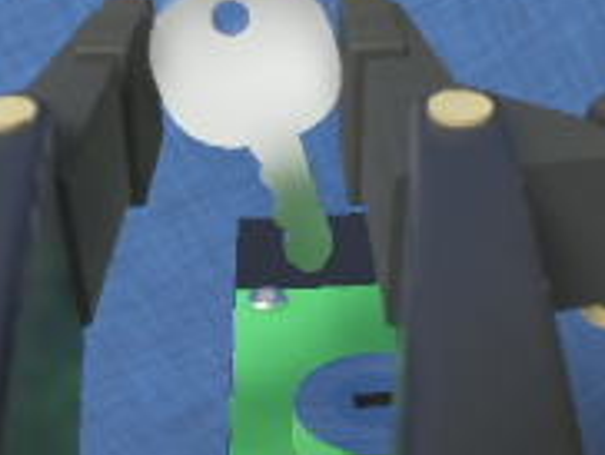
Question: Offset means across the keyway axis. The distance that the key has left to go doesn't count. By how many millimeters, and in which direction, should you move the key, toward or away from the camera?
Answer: 1.6 mm toward the camera
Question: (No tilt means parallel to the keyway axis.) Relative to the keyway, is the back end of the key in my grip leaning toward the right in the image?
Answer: No
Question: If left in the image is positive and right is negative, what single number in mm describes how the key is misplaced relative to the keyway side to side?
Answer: +8.7 mm
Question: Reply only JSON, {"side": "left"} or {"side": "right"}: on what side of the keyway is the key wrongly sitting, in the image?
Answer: {"side": "left"}
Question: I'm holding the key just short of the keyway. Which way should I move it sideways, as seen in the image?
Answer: Right.
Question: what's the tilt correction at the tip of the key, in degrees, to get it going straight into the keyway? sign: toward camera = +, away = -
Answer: +13°
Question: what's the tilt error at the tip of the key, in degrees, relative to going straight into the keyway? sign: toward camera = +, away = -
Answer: -13°
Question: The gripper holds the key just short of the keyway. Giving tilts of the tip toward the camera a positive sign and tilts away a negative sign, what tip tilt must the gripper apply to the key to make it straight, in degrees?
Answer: +13°
